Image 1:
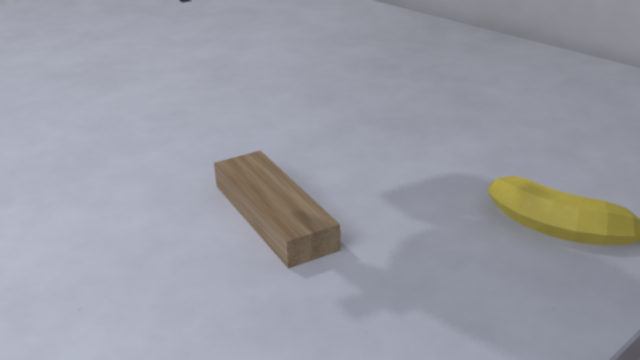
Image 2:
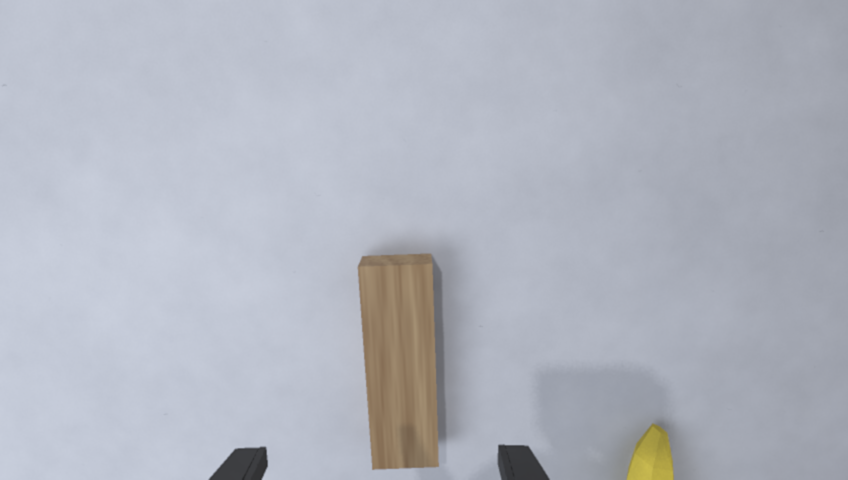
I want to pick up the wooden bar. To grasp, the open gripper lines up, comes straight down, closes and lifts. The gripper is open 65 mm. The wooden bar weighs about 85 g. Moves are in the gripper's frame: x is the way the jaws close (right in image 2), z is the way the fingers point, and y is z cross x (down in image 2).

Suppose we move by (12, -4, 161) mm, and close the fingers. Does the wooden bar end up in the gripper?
No.

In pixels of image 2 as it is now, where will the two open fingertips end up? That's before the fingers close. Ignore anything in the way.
(368, 270) and (472, 270)

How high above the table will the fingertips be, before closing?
5 mm

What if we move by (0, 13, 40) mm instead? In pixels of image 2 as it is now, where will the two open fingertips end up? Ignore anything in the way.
(304, 410) and (478, 408)

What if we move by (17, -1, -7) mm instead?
(324, 469) and (565, 466)

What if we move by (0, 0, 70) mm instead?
(319, 342) and (469, 341)
